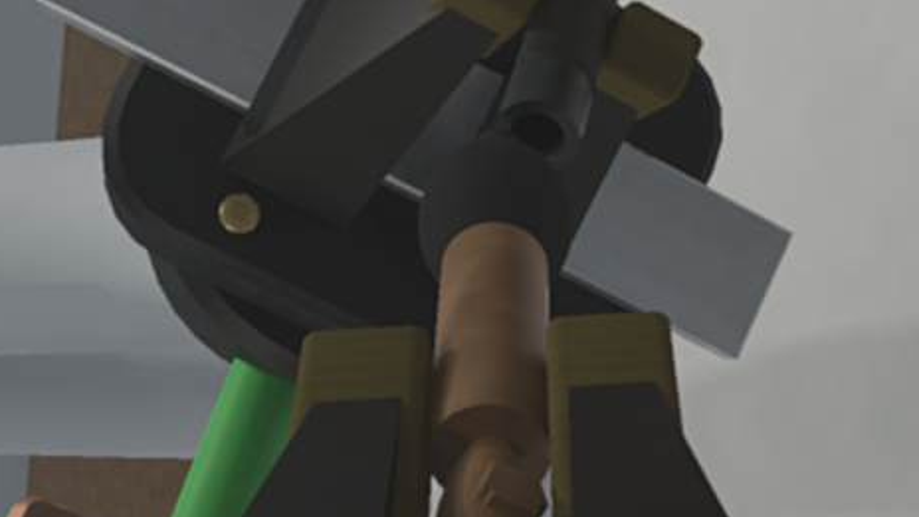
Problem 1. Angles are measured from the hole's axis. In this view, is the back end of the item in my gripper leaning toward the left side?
No
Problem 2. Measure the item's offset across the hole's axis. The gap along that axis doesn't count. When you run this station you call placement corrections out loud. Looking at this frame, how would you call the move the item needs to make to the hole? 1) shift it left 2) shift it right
2
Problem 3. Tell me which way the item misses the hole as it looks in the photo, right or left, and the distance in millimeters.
Left, 2.7 millimeters
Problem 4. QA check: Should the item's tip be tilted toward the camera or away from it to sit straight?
The tip should be tilted 13° toward the camera.
